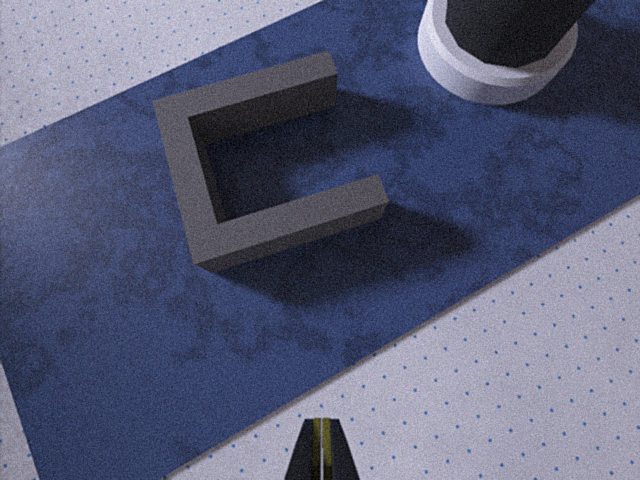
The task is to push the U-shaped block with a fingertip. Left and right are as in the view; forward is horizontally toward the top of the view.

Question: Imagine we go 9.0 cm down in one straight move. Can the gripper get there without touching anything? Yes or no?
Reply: No
